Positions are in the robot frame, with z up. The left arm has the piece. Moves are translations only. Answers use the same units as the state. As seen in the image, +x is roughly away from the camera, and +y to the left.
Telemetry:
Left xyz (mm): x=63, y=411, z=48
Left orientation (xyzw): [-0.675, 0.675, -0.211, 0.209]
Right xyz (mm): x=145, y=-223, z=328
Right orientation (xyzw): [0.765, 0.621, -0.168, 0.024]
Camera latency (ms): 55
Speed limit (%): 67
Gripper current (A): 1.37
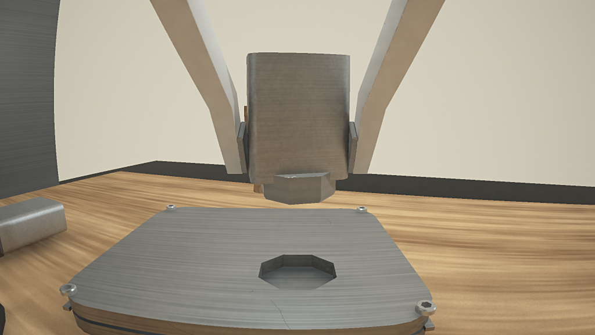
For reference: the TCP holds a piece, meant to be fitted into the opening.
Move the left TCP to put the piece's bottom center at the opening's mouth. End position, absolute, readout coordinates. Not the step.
x=47, y=411, z=23

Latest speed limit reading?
67%
